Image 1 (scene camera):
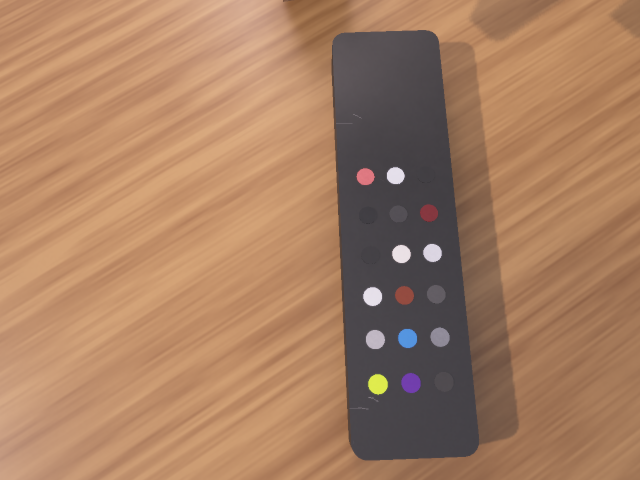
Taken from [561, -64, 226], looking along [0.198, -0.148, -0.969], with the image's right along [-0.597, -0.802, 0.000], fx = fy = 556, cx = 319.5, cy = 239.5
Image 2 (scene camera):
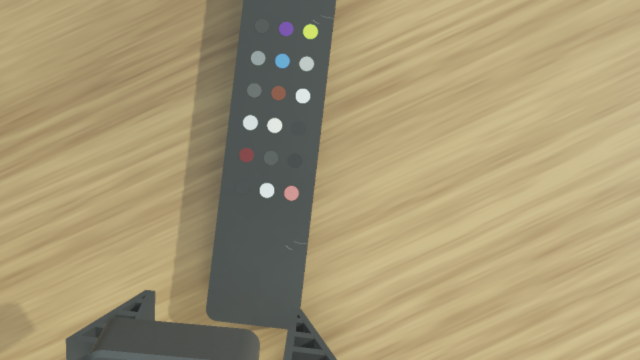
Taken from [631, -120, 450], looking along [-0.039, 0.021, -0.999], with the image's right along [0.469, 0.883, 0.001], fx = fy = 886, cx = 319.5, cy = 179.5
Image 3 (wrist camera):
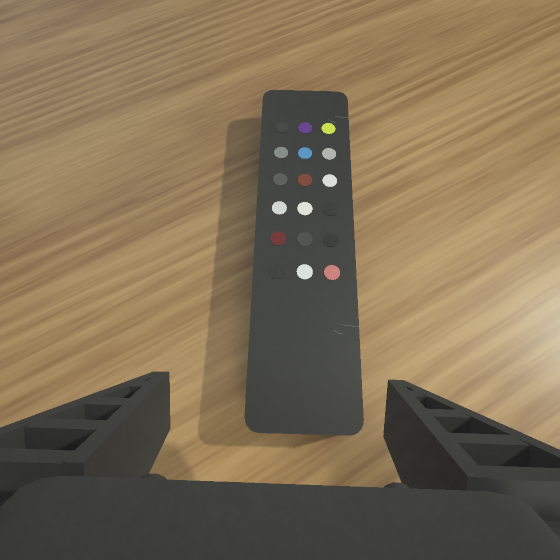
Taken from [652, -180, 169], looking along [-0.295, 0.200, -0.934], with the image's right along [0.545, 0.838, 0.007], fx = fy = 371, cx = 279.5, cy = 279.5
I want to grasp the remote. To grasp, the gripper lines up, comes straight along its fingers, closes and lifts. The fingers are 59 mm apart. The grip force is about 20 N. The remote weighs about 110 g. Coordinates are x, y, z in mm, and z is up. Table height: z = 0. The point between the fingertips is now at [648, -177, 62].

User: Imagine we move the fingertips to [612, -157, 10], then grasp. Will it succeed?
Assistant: No
